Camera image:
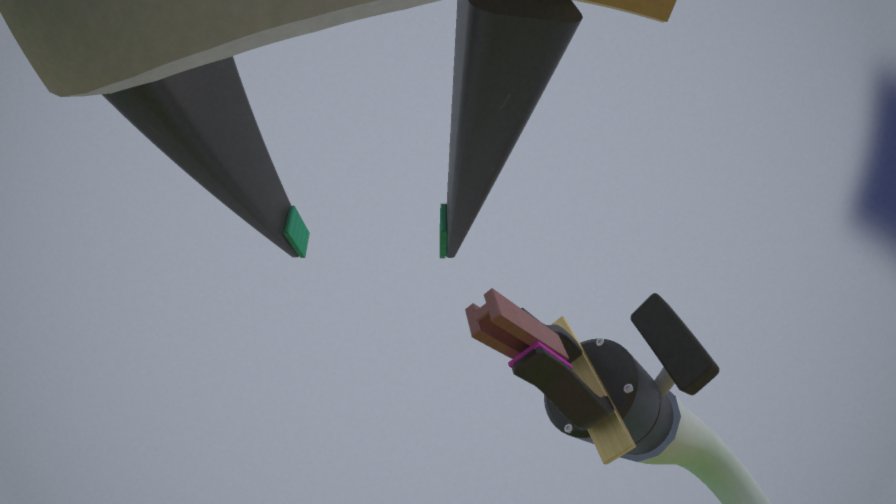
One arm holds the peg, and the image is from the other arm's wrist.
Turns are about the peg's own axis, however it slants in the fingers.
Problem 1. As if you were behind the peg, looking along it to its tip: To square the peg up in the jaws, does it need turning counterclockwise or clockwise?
Clockwise
